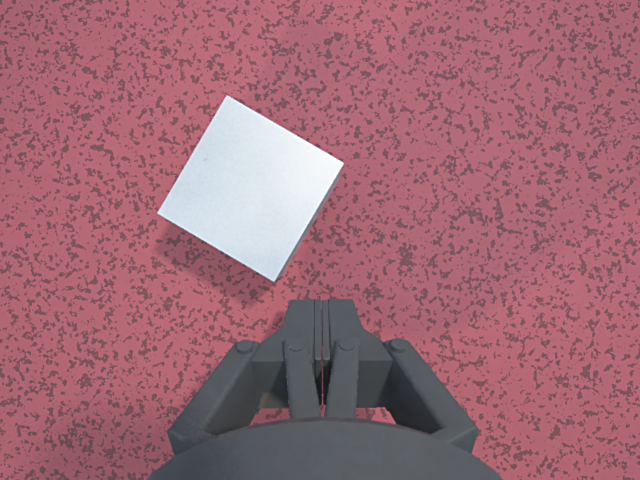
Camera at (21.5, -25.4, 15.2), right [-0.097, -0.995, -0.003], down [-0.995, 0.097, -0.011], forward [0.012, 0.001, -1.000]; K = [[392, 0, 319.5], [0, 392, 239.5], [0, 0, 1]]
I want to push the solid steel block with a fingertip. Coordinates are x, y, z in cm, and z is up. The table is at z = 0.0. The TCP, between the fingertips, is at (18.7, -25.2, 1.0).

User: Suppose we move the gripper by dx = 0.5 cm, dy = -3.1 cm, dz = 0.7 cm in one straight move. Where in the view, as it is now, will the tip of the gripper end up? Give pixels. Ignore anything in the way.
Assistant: (409, 303)

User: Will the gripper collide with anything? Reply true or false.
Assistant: false

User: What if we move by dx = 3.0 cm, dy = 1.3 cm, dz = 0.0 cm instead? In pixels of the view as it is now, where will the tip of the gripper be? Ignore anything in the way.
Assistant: (277, 243)
